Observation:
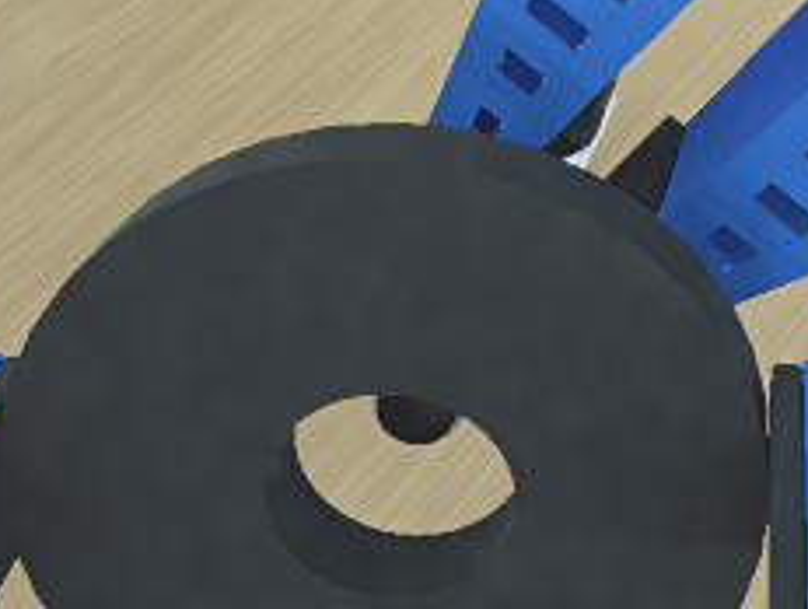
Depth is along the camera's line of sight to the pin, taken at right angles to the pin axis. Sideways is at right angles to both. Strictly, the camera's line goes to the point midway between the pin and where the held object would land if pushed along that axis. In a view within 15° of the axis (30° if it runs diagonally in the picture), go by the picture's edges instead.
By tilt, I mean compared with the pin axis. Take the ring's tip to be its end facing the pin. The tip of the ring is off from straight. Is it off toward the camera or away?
toward
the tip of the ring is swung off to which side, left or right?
left
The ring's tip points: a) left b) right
a
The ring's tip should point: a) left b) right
b
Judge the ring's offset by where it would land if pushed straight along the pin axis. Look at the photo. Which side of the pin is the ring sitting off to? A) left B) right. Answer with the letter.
B
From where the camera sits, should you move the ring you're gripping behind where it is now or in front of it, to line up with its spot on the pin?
Behind
